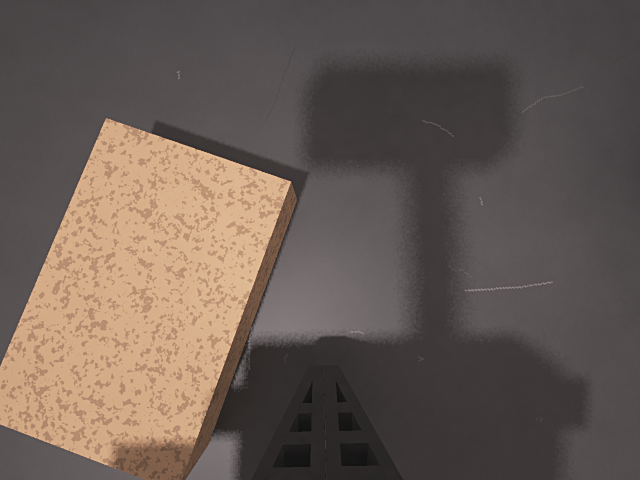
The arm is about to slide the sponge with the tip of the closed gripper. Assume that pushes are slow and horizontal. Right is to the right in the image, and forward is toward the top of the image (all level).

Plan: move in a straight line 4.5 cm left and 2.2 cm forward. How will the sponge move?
It slides along with almost no turn.
